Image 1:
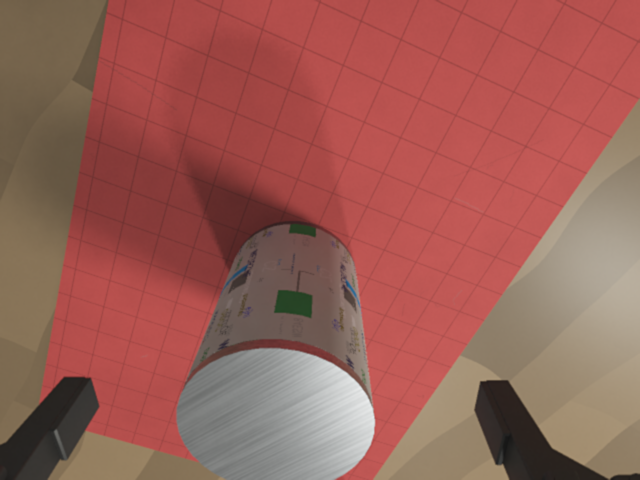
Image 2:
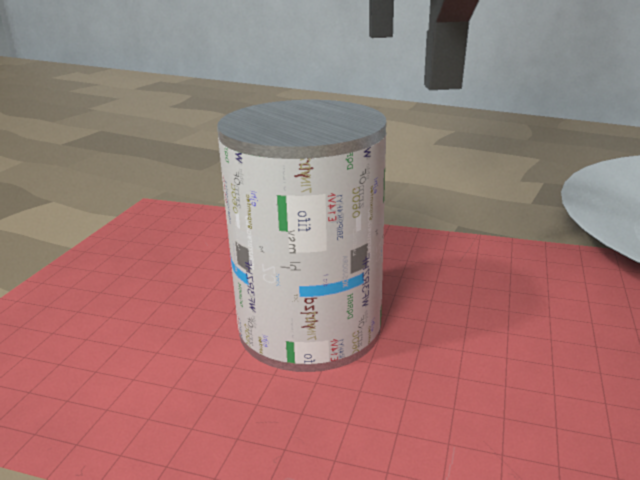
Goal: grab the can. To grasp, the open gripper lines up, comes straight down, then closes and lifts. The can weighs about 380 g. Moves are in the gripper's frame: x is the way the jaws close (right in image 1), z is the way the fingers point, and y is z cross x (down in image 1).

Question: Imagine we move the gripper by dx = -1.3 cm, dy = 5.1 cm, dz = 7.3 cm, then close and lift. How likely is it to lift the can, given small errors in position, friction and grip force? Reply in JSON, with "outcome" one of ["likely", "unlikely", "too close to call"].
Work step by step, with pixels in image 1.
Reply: Open fingertips: (164, 357) and (384, 359)
Their height above the table: 6.4 cm
Way in: clear.
The fingers overlap it by 4.6 cm from their tips.
Width at the pads: 7.3 cm
Once gripped, the pads press on it head-on.
Weight: about 380 g
Center of mass: (287, 334), 0.7 cm horizontally from the middle of where it's gripped
The pads can hold that.
Answer: {"outcome": "likely"}
